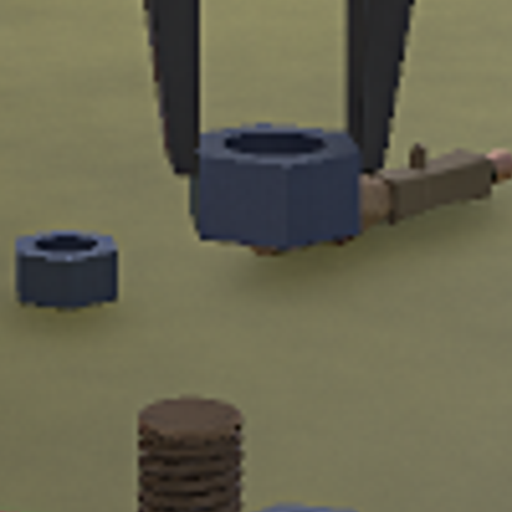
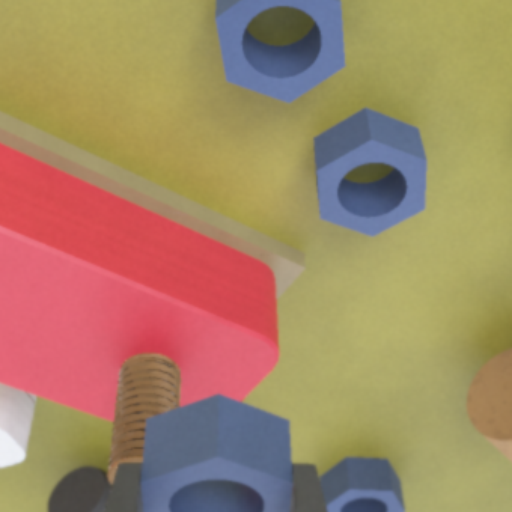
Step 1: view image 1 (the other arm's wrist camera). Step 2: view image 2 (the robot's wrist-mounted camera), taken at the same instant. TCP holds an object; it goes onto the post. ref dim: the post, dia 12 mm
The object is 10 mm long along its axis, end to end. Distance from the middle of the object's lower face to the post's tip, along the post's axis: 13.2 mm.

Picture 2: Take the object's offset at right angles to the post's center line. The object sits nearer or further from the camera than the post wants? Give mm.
Nearer, 29.7 mm.
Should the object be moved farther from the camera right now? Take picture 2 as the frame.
Yes
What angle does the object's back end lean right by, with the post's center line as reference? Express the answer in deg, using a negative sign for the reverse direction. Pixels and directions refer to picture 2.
0.0
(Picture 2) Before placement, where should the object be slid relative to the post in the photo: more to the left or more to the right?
It should be slid more to the left.
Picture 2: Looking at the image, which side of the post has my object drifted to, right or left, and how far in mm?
Right, 11.3 mm
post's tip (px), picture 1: (190, 413)
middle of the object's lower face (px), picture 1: (273, 226)
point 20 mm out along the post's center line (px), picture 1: (191, 238)
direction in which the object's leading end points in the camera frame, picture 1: [-0.02, 0.96, 0.26]
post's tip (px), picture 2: (141, 478)
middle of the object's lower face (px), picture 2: (217, 442)
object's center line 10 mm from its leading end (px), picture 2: (216, 505)
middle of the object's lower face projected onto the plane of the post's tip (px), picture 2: (218, 369)
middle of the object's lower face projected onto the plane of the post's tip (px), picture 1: (272, 330)
